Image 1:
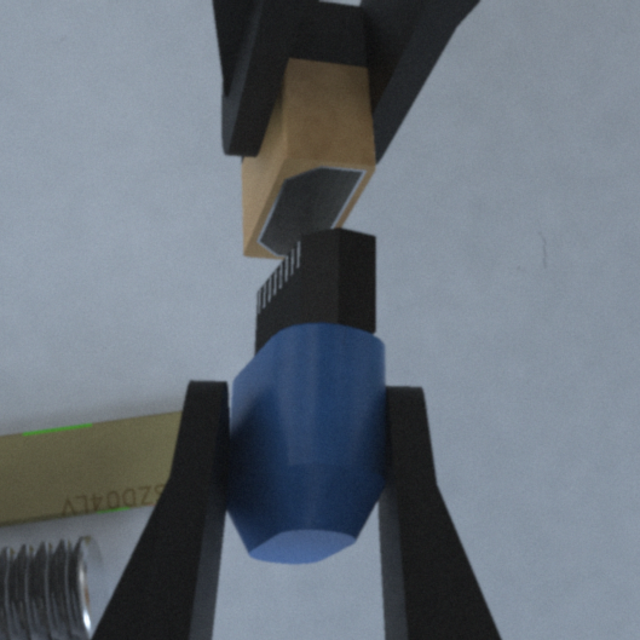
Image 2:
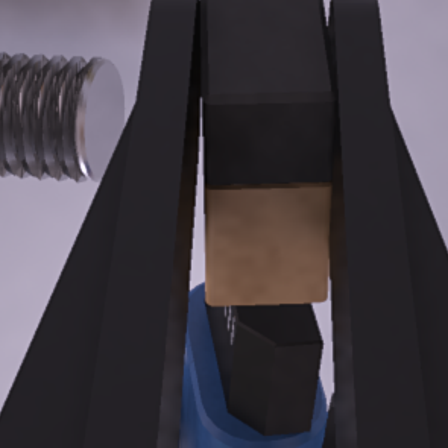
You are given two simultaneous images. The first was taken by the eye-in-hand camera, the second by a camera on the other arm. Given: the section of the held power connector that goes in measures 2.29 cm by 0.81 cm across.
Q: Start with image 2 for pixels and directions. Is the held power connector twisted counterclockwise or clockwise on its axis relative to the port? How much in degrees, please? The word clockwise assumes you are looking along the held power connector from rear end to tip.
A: Clockwise, 8°

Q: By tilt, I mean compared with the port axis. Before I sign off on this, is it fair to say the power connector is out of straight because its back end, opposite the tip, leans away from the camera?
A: No

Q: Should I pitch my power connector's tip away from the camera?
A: No.

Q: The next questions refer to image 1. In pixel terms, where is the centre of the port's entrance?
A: [304, 215]

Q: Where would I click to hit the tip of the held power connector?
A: [308, 269]

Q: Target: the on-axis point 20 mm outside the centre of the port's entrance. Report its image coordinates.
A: [311, 358]

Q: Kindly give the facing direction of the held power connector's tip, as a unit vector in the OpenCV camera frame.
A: [0.03, -0.92, 0.40]

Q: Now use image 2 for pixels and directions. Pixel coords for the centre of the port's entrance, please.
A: [260, 207]

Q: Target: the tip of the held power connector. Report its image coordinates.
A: [261, 263]

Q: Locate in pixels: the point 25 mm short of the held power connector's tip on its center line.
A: [243, 428]

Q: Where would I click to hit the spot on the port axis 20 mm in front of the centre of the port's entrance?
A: [259, 345]

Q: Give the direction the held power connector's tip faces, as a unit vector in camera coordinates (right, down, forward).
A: [0.09, -0.85, -0.51]

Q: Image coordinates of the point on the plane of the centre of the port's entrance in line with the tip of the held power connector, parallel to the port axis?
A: [262, 207]

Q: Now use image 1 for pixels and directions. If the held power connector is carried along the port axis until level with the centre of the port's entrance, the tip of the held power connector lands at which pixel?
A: [306, 215]
